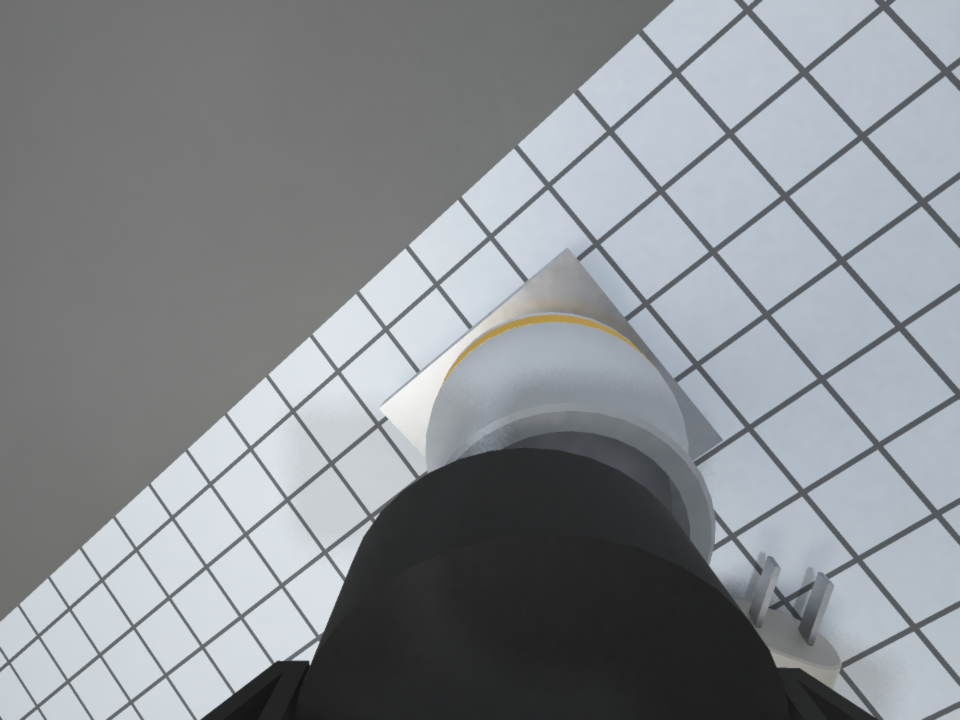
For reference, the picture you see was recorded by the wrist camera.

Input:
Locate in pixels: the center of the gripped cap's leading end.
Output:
[523, 614]

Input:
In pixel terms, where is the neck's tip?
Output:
[567, 541]

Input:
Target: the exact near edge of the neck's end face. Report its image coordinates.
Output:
[557, 411]

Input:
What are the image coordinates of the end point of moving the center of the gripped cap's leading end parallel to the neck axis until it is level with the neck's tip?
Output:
[522, 559]

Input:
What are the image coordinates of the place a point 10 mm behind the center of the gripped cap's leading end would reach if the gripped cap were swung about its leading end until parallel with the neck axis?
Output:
[524, 665]

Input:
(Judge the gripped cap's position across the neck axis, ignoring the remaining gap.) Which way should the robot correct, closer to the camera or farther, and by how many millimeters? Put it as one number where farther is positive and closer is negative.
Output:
-3.5 mm

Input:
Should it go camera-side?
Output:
Yes.

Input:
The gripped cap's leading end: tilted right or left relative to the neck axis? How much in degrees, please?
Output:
4° left

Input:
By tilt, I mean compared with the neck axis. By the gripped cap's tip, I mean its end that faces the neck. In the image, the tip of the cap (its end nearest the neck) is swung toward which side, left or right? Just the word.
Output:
left

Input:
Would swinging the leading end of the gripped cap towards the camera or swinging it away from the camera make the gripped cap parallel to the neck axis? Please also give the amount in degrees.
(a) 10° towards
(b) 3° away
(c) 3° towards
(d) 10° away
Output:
c
